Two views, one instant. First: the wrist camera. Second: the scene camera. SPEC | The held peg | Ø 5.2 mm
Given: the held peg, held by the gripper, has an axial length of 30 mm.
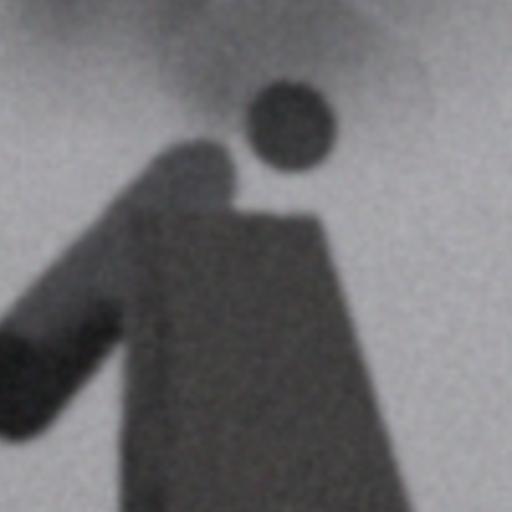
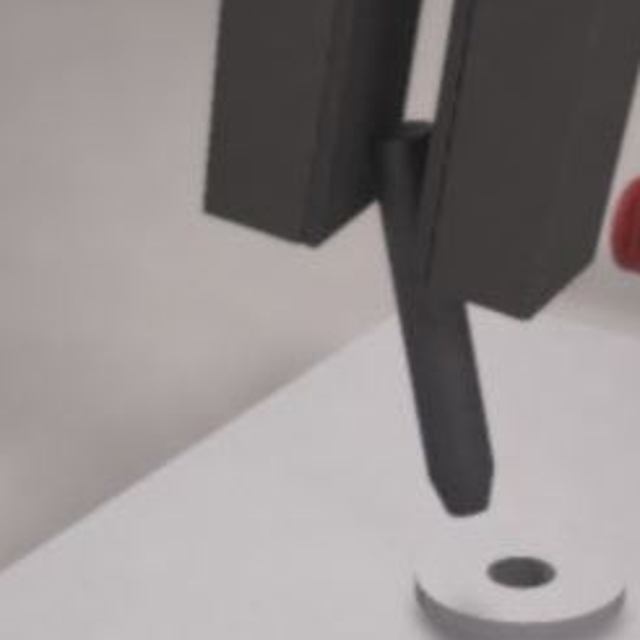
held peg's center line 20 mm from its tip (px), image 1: (86, 303)
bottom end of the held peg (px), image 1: (209, 168)
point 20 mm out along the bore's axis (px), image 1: (262, 265)
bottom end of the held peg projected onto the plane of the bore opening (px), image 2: (466, 566)
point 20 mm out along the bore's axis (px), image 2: (530, 335)
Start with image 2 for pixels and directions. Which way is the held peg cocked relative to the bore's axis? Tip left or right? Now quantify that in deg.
11 degrees right
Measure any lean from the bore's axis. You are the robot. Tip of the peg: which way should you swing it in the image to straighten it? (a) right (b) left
b
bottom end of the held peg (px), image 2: (468, 508)
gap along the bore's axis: 4.9 mm
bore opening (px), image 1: (290, 127)
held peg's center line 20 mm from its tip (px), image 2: (424, 263)
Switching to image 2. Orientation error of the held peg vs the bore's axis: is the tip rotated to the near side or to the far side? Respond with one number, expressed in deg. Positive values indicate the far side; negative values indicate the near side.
-5
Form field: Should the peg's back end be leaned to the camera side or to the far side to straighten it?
The back end should be leaned 5° to the camera side.
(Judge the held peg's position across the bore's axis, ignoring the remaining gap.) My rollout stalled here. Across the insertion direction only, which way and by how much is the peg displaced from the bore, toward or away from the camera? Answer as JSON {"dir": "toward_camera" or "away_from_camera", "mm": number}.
{"dir": "away_from_camera", "mm": 0.8}
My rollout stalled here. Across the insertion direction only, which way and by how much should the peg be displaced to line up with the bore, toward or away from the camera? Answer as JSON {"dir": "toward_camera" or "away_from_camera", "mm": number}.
{"dir": "toward_camera", "mm": 0.8}
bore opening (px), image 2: (521, 572)
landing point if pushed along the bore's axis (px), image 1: (217, 137)
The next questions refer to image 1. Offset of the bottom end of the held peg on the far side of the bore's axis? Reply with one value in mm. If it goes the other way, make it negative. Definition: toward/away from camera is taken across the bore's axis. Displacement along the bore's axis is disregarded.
1.7
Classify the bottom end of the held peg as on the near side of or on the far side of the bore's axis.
far side
